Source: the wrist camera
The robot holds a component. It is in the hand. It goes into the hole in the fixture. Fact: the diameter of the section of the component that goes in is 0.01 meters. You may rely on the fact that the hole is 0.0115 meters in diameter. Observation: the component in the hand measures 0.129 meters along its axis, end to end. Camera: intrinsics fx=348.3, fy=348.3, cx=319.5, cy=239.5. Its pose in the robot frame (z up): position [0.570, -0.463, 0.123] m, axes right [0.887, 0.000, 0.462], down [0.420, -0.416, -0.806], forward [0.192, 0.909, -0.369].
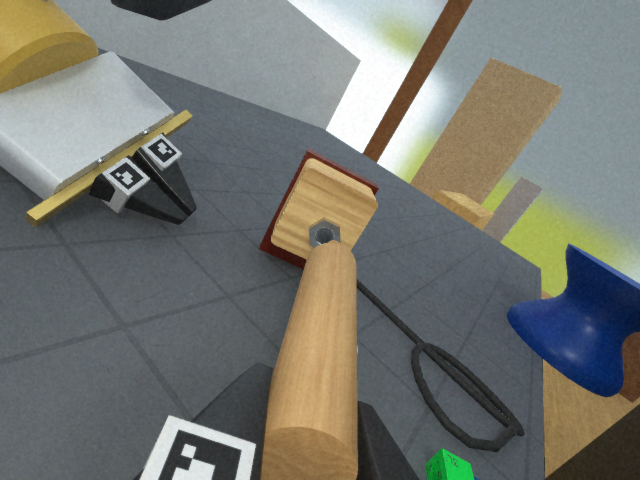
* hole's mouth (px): (324, 236)
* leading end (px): (333, 247)
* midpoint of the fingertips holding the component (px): (310, 391)
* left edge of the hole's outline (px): (315, 237)
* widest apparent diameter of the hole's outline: 18 px
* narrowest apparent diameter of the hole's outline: 16 px
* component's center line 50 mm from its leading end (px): (327, 292)
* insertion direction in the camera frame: [0.00, -0.42, 0.91]
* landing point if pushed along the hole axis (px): (332, 232)
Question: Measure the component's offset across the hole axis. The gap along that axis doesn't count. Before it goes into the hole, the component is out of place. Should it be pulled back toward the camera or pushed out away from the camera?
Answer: Pushed out
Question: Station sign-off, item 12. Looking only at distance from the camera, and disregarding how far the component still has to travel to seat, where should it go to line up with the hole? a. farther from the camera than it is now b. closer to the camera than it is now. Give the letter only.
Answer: a
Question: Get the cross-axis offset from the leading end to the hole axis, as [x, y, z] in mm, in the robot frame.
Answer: [-3.1, 0.0, -4.5]
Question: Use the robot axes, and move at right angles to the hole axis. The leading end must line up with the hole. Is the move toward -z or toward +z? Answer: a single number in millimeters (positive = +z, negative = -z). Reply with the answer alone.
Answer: -4.5
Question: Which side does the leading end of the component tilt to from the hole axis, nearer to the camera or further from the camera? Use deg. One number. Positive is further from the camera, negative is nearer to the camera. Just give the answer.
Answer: 3
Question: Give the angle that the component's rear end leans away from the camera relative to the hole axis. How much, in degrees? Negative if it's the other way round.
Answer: -3
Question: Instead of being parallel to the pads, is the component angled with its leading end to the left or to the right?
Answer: right
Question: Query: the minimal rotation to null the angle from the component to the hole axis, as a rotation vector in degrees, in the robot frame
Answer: [0, 0, 6]
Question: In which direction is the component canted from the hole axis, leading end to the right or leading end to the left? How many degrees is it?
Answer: right, 5 deg
